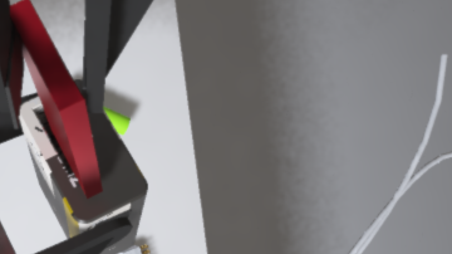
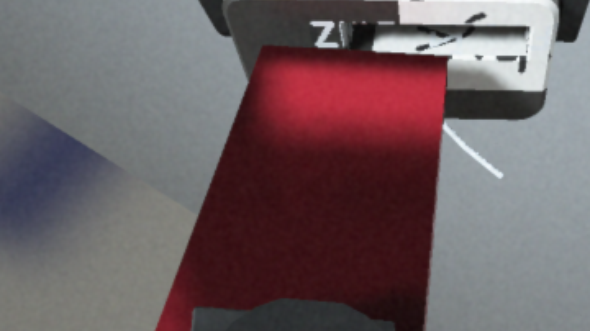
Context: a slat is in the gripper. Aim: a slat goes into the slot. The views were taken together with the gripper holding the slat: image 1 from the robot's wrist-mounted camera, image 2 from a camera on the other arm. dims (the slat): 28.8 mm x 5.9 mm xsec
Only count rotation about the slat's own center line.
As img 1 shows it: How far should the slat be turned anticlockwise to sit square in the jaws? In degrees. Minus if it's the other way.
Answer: -27

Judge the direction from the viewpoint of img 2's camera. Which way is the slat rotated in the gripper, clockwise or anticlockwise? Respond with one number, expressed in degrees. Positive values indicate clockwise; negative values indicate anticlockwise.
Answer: -27

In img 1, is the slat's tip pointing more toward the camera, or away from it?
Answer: Away
